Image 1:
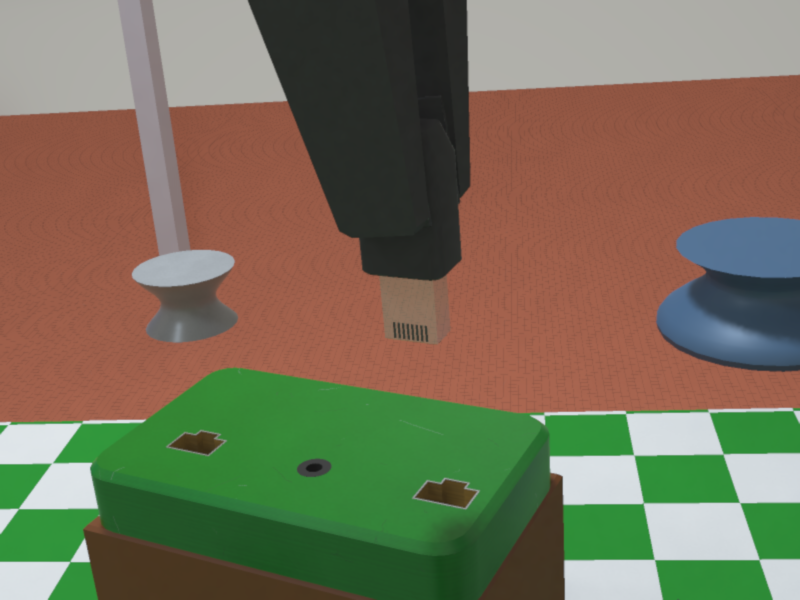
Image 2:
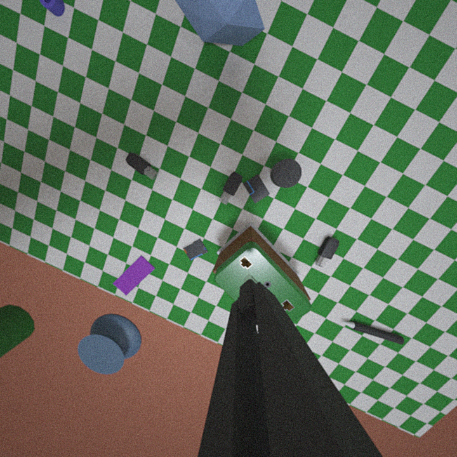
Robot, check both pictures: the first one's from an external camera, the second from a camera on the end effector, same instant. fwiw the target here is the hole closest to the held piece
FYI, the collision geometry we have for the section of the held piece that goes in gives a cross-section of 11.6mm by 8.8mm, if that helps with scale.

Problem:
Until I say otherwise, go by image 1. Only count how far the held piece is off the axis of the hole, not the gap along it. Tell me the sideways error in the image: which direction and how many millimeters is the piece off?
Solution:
Left, 3.6 mm

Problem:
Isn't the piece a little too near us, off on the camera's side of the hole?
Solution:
Yes

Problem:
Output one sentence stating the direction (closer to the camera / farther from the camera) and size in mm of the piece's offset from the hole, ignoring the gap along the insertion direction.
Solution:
The piece is 3.2 mm closer to the camera.
